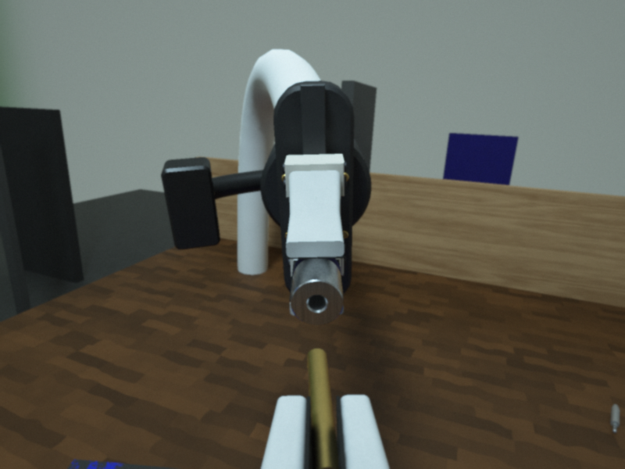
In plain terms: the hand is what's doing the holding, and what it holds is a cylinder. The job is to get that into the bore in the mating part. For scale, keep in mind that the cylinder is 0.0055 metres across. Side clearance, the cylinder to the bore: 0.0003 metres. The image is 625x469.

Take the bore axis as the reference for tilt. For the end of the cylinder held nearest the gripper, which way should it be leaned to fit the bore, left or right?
left
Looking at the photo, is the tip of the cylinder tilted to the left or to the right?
To the left.
